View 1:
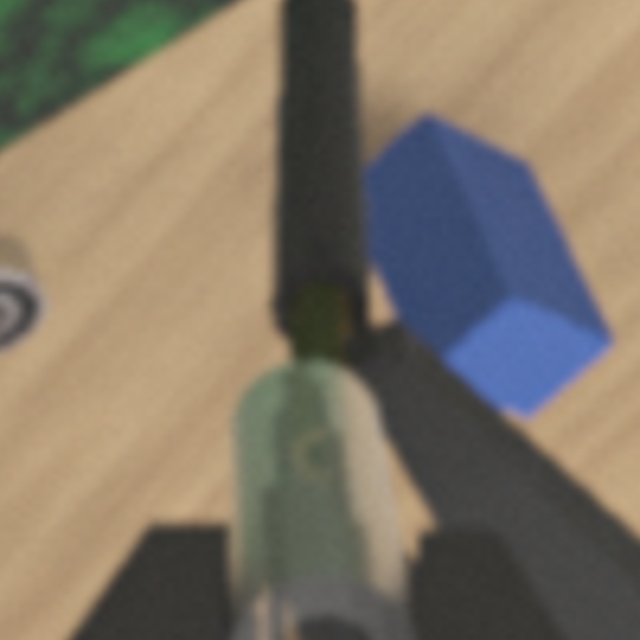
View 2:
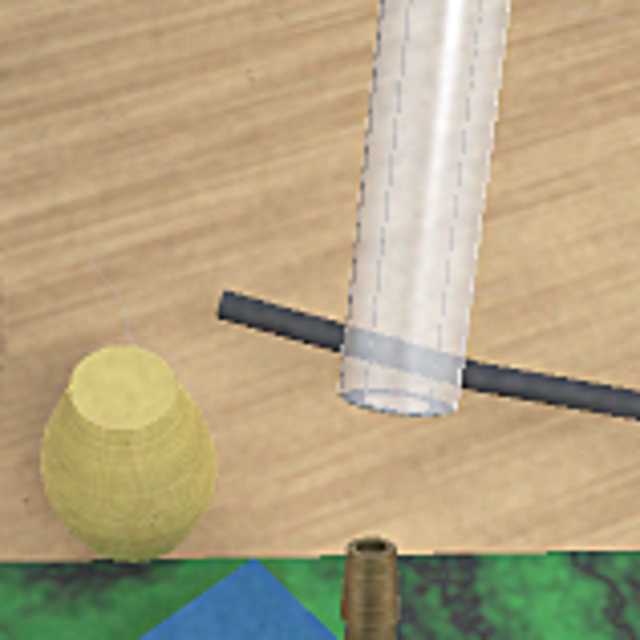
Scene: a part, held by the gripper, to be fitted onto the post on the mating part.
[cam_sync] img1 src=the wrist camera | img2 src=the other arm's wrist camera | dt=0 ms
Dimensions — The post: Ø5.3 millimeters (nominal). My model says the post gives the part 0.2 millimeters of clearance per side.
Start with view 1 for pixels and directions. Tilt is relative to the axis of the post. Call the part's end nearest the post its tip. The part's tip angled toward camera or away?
away

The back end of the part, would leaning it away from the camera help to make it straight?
Yes

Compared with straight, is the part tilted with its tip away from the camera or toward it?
It's tilted with its tip away from the camera.

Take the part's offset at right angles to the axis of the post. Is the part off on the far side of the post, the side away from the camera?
No

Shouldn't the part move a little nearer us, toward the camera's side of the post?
No

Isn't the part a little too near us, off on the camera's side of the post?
Yes

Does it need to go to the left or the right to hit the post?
right

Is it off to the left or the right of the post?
left
